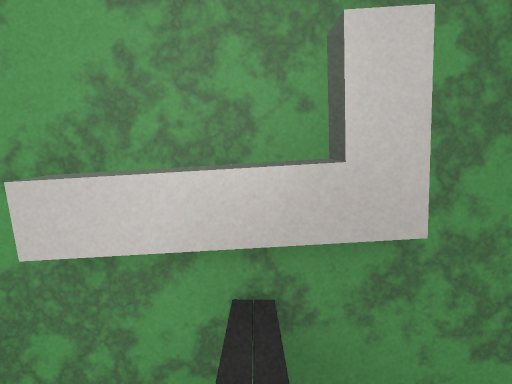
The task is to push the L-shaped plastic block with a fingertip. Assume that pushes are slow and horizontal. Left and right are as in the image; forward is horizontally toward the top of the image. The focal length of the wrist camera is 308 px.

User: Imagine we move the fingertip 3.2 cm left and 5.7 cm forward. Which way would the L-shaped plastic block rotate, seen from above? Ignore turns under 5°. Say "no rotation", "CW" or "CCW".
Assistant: CW

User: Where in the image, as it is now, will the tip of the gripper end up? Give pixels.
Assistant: [163, 163]

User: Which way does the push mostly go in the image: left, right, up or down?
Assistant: up

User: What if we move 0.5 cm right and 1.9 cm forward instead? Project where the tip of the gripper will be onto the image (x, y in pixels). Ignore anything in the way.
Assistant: [267, 266]
